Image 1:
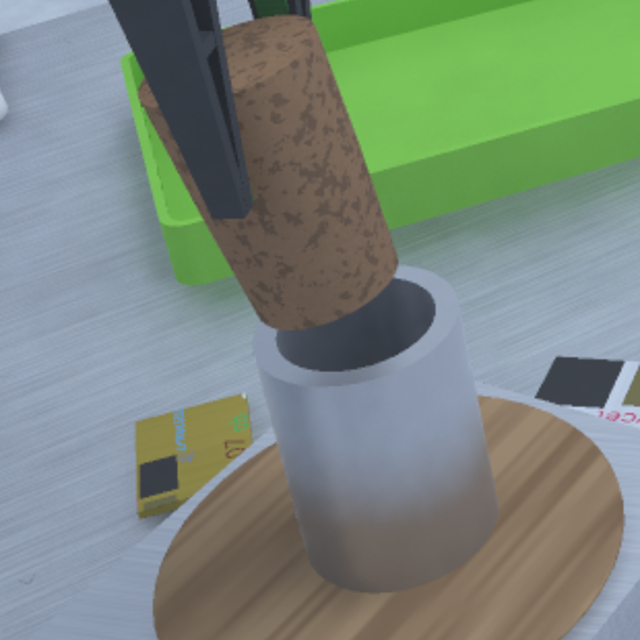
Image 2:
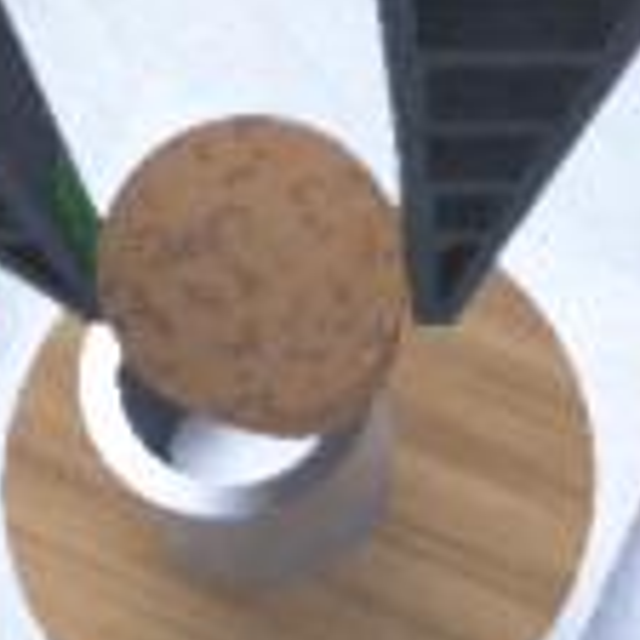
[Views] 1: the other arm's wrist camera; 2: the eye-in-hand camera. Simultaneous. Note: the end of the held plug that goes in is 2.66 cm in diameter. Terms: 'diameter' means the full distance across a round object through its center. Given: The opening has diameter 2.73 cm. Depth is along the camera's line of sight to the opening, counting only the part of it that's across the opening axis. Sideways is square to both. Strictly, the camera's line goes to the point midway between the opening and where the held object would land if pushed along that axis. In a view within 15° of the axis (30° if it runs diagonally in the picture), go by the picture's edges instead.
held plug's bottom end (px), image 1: (328, 284)
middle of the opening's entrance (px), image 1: (356, 322)
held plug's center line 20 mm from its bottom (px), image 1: (282, 183)
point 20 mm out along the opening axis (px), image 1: (333, 224)
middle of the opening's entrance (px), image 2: (229, 373)
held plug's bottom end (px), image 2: (291, 333)
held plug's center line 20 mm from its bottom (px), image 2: (274, 306)
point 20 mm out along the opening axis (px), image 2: (206, 320)
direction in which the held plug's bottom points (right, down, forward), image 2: [-0.01, 0.06, 1.00]
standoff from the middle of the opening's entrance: 14 mm
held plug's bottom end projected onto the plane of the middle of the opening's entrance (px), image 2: (302, 369)
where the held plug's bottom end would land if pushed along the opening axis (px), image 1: (344, 353)
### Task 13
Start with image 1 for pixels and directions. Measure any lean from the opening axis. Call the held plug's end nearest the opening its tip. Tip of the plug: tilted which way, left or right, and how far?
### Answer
9° to the right
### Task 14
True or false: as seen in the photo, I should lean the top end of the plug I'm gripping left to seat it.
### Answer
False
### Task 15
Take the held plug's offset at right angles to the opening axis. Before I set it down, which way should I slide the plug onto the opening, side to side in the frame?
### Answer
Right
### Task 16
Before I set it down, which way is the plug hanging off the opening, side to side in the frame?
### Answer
Left
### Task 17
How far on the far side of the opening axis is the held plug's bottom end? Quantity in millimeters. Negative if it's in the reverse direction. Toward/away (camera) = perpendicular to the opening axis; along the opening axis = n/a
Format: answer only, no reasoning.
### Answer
-8
